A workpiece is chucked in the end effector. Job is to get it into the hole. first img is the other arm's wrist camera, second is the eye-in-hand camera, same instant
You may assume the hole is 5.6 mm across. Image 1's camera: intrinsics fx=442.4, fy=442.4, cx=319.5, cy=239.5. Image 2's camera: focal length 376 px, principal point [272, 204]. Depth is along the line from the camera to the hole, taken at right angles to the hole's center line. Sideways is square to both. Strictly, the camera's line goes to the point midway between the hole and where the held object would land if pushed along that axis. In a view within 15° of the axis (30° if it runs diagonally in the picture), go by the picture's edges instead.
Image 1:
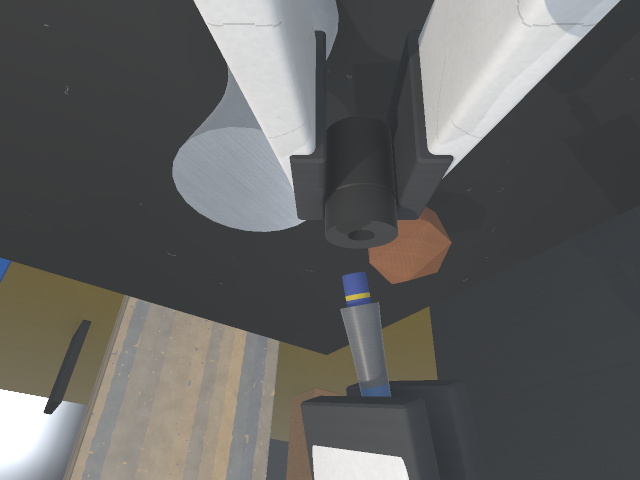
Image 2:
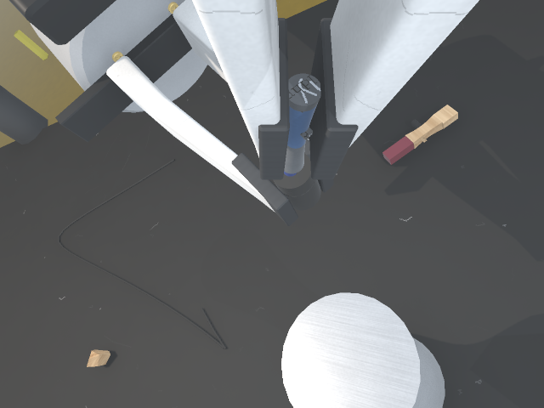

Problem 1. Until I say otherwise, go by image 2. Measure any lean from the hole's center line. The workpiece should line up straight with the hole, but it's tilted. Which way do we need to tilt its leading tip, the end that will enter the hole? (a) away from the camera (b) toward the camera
b
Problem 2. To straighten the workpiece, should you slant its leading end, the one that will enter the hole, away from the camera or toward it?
toward
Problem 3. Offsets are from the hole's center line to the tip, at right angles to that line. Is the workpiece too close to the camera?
Yes.
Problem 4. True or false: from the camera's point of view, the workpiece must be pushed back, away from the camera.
True
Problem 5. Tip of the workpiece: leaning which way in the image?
Left
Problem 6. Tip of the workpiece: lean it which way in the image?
Right
